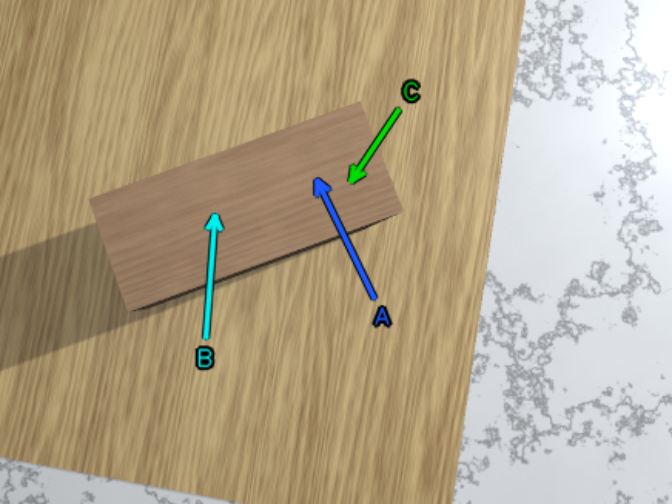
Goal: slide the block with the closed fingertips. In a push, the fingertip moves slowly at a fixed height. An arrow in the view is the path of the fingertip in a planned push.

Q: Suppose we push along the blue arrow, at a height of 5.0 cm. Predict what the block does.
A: It slides, and turns counterclockwise by about 25° (seen from above).
